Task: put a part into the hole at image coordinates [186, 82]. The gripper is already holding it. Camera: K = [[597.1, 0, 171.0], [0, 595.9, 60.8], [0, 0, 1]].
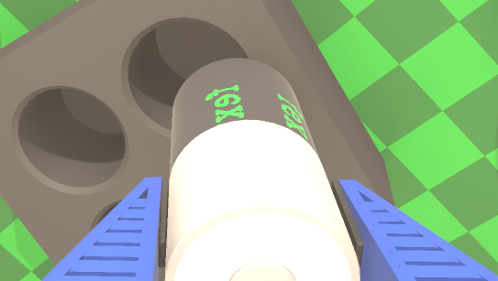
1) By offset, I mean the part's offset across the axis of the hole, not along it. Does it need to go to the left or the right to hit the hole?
left
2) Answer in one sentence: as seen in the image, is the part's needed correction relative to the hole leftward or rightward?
Its needed correction is leftward.
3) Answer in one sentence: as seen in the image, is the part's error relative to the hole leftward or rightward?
Its error is rightward.
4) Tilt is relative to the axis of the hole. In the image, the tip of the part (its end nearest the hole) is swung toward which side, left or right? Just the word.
left
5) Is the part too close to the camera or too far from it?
Too far
